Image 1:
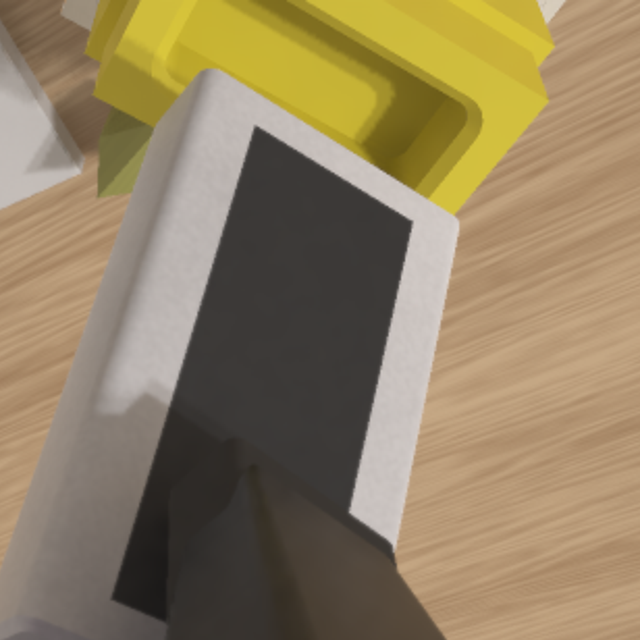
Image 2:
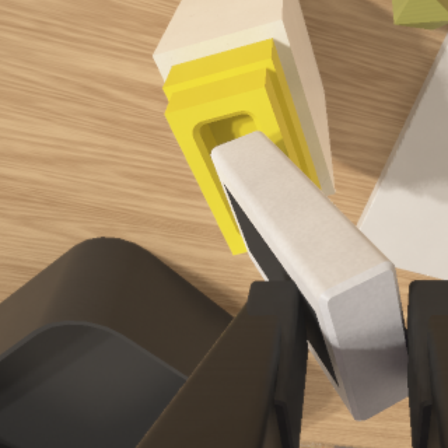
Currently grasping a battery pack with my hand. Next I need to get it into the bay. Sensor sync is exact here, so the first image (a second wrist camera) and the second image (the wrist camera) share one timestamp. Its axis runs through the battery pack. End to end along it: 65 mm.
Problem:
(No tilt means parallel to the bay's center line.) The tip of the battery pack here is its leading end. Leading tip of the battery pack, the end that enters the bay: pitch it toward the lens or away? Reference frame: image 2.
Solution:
Toward the lens

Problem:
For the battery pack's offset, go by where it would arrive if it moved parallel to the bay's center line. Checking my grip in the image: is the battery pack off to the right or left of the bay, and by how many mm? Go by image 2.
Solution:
Right, 2.7 mm

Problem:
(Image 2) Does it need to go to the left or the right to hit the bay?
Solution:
left

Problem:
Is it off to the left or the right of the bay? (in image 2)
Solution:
right

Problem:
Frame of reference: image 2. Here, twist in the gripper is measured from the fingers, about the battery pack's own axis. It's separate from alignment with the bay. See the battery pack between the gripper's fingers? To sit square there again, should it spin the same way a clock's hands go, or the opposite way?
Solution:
It should spin the same way as a clock's hands, by 10.3°.

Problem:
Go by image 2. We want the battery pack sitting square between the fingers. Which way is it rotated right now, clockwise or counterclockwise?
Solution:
Right now it's rotated counterclockwise, by 10.3°.

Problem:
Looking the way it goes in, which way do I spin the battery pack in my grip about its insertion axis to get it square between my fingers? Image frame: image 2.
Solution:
Clockwise

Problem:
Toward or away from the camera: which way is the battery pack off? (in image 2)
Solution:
Toward the camera

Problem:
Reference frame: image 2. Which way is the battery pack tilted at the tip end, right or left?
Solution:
Left

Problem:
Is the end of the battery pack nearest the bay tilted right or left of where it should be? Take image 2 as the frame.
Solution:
left

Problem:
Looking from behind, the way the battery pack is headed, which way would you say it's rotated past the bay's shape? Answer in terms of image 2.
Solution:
Clockwise.

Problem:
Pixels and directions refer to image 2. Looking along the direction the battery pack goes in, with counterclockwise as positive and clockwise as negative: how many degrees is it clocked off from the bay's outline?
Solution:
-3.2°

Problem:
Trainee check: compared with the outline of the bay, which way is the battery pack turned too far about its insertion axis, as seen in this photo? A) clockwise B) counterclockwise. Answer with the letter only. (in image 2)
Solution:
A
